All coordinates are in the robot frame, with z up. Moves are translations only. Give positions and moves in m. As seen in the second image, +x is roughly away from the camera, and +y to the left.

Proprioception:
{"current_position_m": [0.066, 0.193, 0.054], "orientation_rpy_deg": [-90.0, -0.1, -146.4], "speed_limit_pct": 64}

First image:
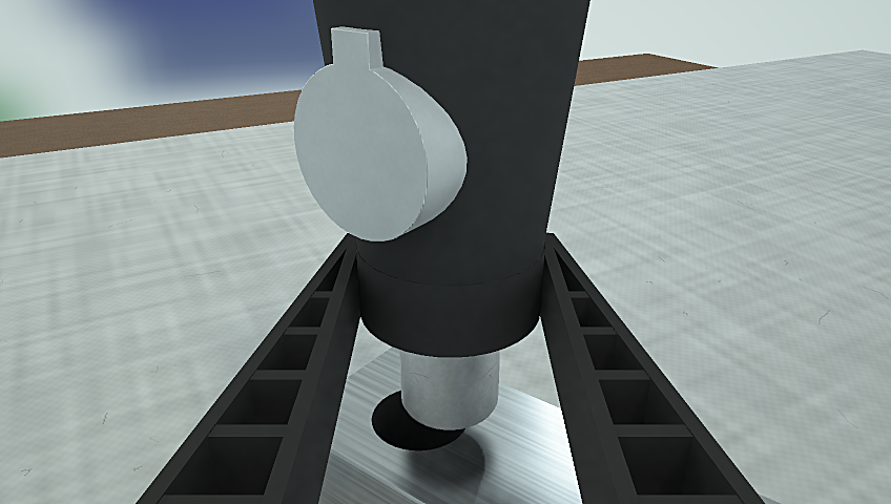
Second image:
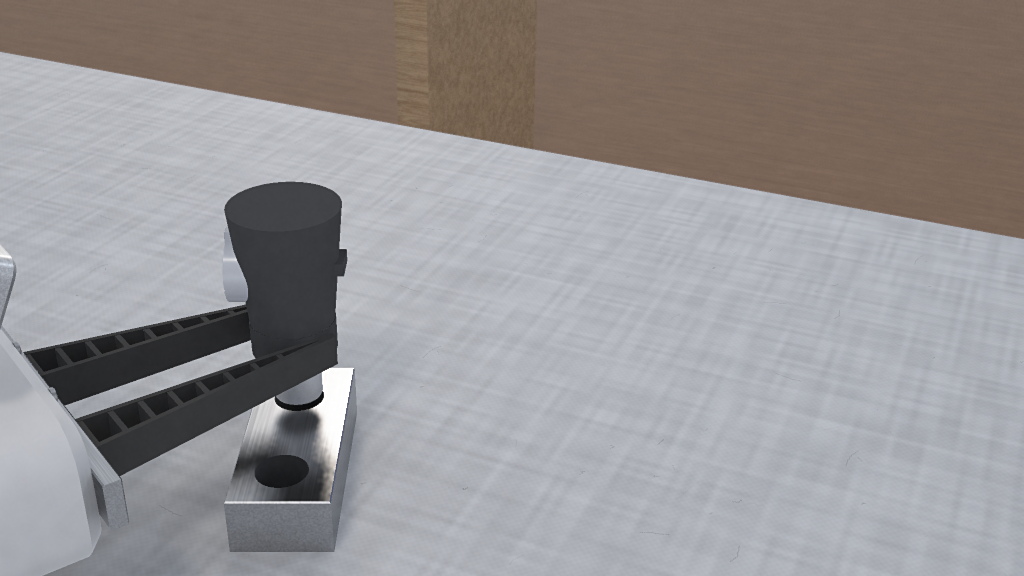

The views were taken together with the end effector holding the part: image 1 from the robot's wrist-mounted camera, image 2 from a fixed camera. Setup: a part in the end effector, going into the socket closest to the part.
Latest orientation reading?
[-90.0, -0.1, -146.4]
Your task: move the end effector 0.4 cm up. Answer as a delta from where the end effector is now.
[0.000, 0.000, 0.004]
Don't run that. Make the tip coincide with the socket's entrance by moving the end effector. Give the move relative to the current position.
[0.006, 0.001, -0.007]
